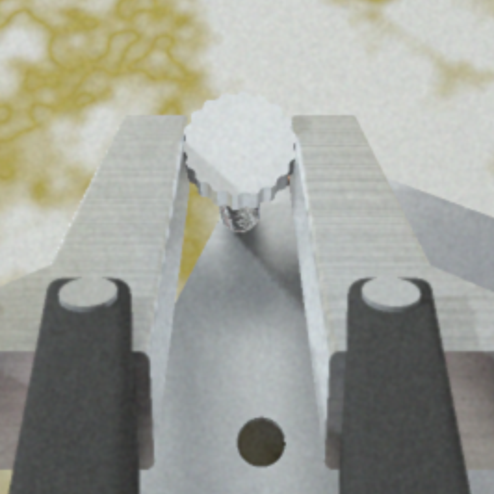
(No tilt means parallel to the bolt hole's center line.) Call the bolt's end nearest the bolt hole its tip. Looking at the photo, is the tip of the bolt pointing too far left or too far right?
It's pointing too far left.

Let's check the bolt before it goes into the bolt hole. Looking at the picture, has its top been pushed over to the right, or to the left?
Right

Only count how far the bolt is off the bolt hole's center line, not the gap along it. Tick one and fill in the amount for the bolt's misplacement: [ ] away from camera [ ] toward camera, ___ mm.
Away from camera, 33.3 mm

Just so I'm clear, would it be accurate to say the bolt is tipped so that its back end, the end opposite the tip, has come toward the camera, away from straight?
Yes
